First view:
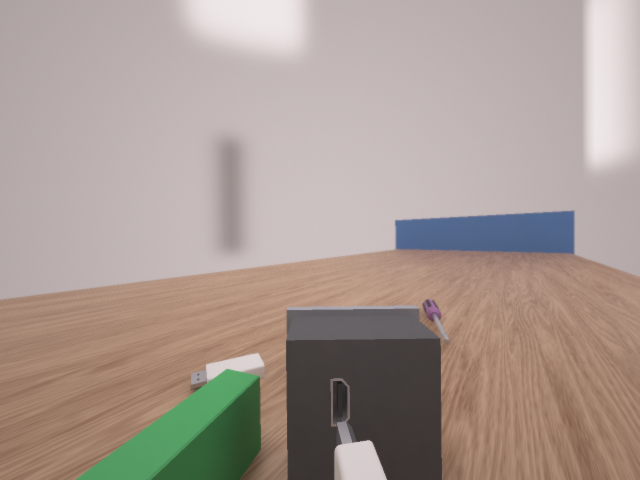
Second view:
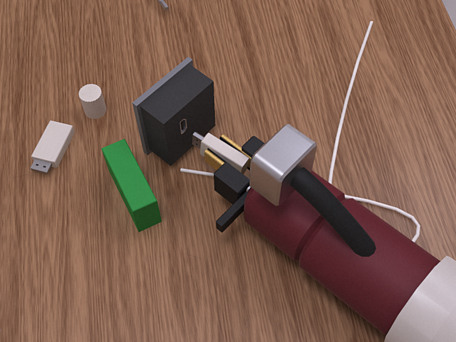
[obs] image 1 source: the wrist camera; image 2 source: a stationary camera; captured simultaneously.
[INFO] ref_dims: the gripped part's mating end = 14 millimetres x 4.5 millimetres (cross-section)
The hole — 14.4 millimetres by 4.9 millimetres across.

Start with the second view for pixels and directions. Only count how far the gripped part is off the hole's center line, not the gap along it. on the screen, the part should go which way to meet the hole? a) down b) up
b

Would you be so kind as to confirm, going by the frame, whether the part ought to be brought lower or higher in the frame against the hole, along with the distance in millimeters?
Higher, 1.9 mm

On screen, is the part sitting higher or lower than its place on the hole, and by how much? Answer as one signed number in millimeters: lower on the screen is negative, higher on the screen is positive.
-1.9 mm

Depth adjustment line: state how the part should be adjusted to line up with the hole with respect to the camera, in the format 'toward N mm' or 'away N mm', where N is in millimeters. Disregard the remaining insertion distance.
toward 4.3 mm

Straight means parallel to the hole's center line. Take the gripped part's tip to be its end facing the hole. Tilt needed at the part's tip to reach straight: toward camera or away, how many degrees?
Away, 9.4°

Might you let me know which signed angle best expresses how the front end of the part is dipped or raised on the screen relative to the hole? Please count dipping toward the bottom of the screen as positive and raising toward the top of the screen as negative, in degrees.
+5.1°

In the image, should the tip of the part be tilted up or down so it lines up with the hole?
up
